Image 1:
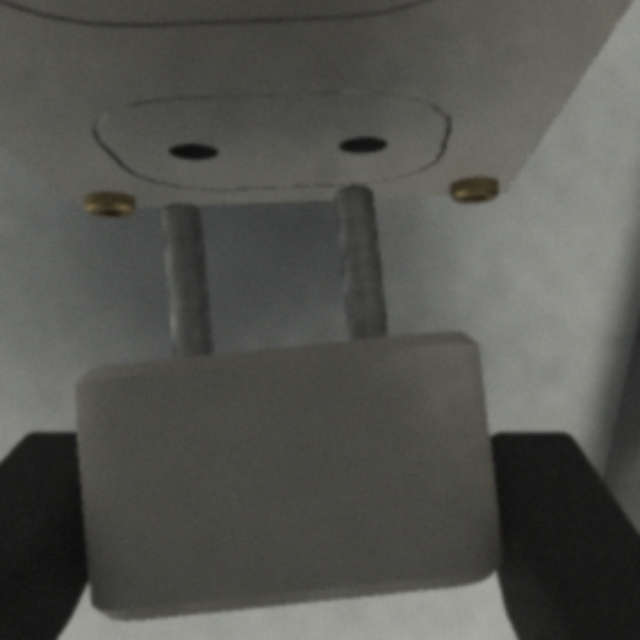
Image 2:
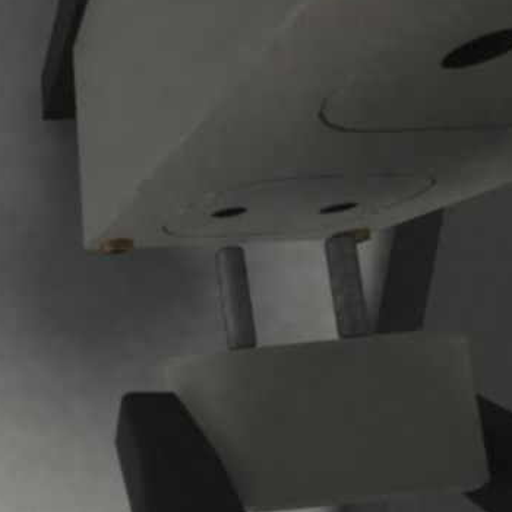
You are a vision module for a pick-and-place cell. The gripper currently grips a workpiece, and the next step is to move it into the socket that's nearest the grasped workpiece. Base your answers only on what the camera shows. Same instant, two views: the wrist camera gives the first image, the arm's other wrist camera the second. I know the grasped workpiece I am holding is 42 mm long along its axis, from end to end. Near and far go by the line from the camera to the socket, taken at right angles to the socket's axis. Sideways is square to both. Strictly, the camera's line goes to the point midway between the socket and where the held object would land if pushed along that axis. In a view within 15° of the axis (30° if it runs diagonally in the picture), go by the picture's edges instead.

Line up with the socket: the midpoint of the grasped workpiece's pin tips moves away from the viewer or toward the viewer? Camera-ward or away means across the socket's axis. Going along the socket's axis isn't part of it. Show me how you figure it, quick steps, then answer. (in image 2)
Image 2: tip at (283, 242), socket at (283, 210)
Image 1: tip at (267, 198), socket at (278, 148)
Let g be the gap along the axis, d the offset away from image 2's camera, and s the offset to the right in image 2
s ≈ -0.3 mm
In image 2 it looks 5.4 mm out along the axis: 0.97 g + 0.26 d = 5.4
In image 1 it looks -1.4 mm across the axis (right is positive): 0.62 d + 0.79 s = -1.4
Solving: g = 6.1 mm, d = -1.9 mm
=> away
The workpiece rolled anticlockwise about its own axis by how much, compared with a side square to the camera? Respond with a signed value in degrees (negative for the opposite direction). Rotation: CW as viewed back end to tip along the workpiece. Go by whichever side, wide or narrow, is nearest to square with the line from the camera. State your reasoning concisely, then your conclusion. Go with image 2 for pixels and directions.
Across its tip, its midline runs from (216, 249) to (350, 235)
Square to the camera, that would run from (210, 257) to (369, 225)
So it's rolled about 33° clockwise
=> -33
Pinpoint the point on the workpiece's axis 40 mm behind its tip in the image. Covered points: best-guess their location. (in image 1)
(302, 566)
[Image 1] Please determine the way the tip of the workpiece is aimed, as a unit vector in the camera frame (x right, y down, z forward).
[-0.10, -0.99, 0.06]
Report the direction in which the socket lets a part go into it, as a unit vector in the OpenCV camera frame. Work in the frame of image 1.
[-0.04, -1.00, 0.06]
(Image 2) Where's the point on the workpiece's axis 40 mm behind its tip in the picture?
(318, 477)
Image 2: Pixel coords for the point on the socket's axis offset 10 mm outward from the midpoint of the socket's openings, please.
(288, 266)
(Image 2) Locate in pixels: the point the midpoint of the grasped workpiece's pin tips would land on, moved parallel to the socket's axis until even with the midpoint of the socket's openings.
(281, 208)
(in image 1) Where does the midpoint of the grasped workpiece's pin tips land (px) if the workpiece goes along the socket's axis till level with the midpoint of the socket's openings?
(265, 145)
